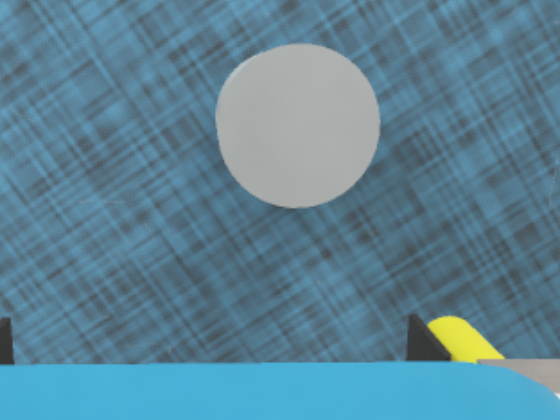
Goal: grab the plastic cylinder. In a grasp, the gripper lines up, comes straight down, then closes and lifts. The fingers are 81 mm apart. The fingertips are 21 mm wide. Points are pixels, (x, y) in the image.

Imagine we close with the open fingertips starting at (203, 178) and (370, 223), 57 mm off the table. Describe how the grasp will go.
It slips out as the fingers close.
